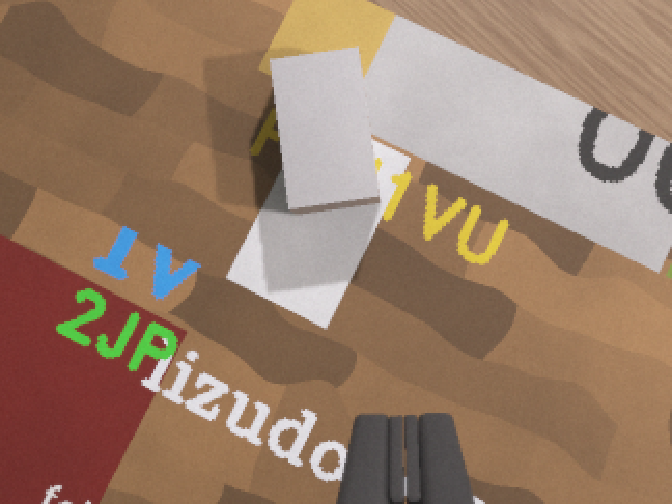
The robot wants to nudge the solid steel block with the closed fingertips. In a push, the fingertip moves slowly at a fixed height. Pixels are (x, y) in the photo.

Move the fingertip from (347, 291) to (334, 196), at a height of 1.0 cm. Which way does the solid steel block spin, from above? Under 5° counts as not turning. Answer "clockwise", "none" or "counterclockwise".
none
